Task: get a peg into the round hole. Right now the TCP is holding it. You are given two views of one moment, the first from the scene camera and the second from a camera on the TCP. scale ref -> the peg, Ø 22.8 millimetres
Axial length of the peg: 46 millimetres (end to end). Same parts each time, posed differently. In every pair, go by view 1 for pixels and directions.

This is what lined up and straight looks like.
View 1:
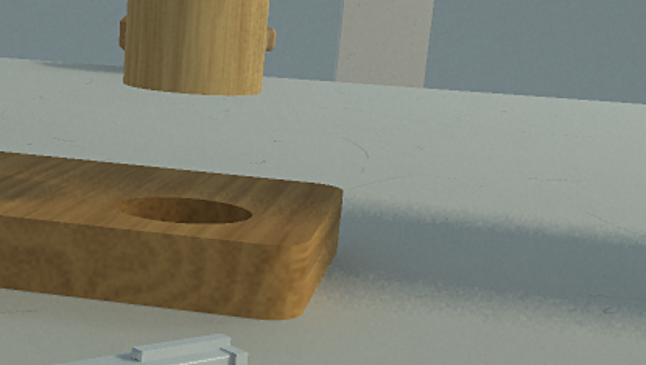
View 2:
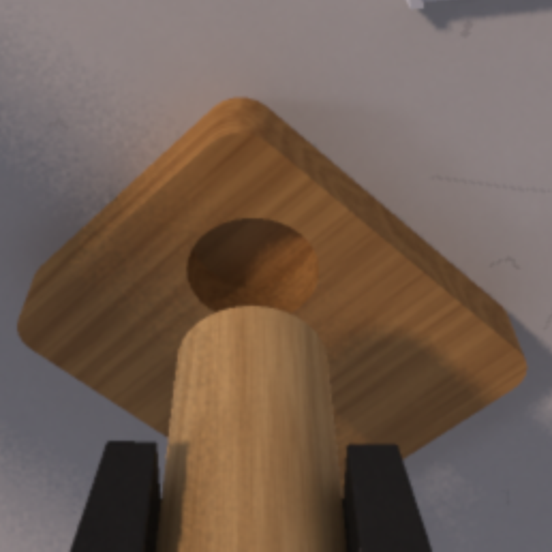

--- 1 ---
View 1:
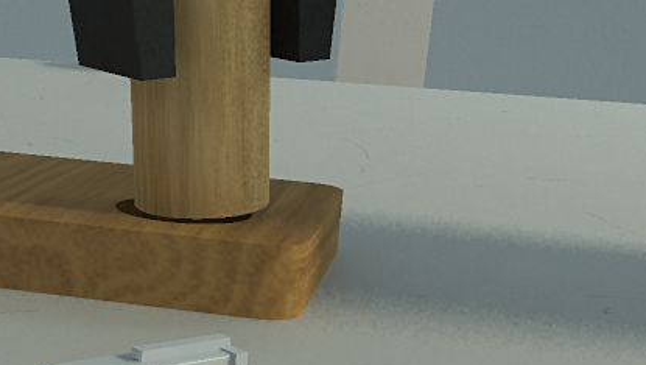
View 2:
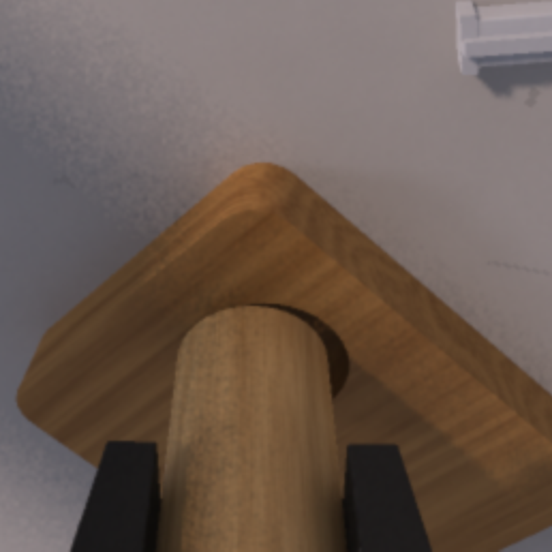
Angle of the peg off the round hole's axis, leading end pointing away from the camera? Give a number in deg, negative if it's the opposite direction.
+3

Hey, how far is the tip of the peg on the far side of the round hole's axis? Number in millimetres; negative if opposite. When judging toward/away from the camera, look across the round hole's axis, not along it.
+1
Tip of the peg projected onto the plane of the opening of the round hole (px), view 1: (201, 210)
